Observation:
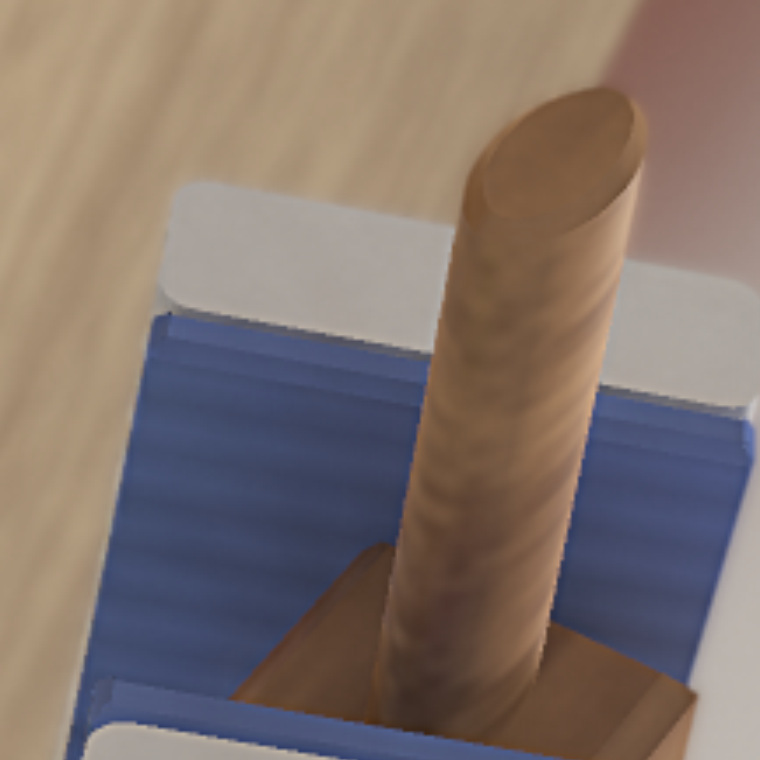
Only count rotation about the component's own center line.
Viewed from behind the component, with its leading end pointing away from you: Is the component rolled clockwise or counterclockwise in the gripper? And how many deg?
Counterclockwise, 25 degrees
